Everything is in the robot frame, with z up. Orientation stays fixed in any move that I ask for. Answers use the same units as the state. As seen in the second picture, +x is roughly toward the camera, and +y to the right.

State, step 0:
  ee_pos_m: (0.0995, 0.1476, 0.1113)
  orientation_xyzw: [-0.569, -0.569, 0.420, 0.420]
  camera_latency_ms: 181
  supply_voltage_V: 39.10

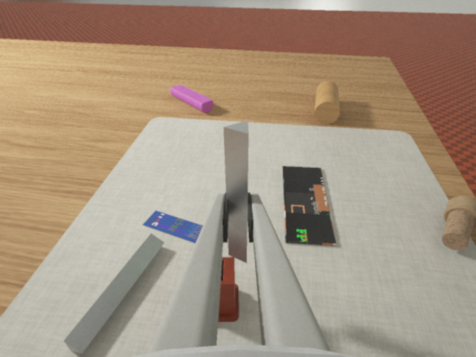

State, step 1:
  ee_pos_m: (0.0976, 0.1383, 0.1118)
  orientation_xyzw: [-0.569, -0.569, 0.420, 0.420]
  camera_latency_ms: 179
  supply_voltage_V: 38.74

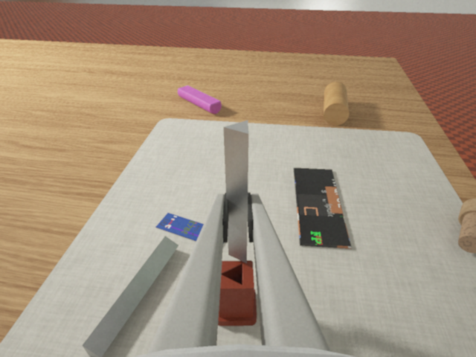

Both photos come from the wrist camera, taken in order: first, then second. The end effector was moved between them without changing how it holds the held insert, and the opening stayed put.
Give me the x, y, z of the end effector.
(0.0976, 0.1383, 0.1118)
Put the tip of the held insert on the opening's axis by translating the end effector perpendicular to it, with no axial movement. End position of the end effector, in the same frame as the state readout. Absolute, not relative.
(0.1073, 0.1356, 0.1118)
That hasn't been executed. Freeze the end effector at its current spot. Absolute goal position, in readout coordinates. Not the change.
(0.0976, 0.1383, 0.1118)
